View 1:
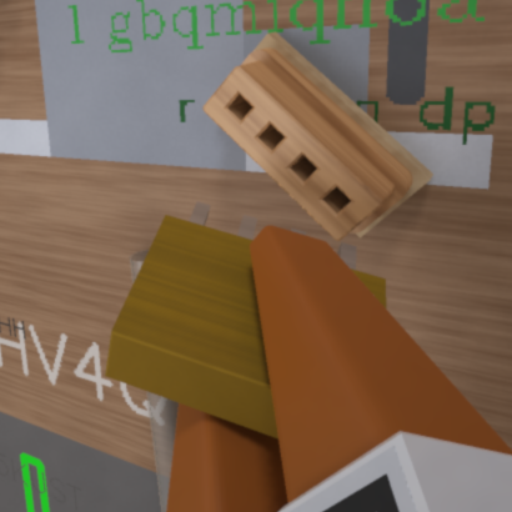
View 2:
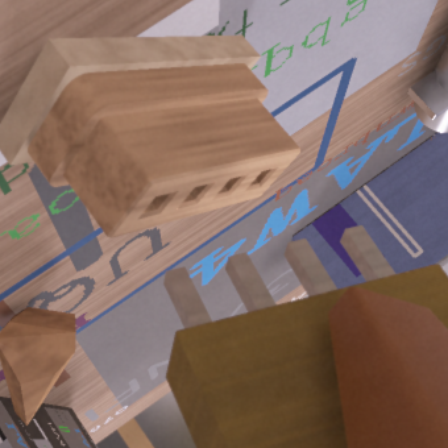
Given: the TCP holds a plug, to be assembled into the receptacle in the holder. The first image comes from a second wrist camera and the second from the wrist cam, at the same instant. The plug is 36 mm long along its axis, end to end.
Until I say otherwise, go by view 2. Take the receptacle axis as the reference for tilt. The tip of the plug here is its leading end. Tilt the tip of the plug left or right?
Left
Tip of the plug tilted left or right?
Right
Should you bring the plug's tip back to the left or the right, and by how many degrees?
The left, 7°
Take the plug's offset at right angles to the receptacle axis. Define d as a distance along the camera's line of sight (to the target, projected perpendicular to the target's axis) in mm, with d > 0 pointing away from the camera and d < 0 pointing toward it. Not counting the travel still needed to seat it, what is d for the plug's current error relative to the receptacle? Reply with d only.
-10.0
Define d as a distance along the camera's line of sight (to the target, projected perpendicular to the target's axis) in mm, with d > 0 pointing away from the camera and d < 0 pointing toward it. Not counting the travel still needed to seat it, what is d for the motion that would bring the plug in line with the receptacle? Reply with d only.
10.0
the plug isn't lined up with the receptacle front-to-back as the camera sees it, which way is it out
forward, toward the camera
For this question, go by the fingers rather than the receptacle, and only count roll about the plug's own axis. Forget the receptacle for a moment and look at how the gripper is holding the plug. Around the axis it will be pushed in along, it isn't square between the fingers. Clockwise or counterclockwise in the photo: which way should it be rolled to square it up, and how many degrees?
clockwise, 18 degrees
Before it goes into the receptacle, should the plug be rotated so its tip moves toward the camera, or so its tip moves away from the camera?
It should be rotated so its tip moves toward the camera.
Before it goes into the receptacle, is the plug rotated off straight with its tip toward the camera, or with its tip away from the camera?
It's rotated with its tip away from the camera.
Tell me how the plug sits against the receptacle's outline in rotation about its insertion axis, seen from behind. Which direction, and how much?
Counterclockwise, 24 degrees
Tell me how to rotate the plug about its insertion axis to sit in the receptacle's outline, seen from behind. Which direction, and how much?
Clockwise, 24 degrees
